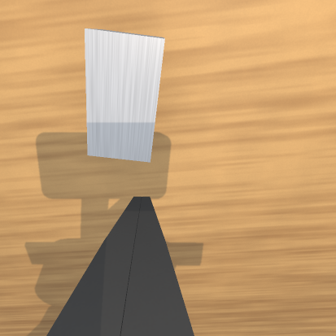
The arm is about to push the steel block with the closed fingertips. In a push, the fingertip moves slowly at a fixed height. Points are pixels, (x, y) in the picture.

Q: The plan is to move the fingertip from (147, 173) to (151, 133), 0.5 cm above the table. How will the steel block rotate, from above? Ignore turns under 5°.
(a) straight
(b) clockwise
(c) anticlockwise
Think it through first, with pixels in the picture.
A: In the picture, it goes mostly up.
The center of mass is at (126, 95). Projected to the push's height, it's at (128, 90).
The push's line passes right of the center of mass.
Pushing up, right of the center of mass, turns it counterclockwise.
Answer: c
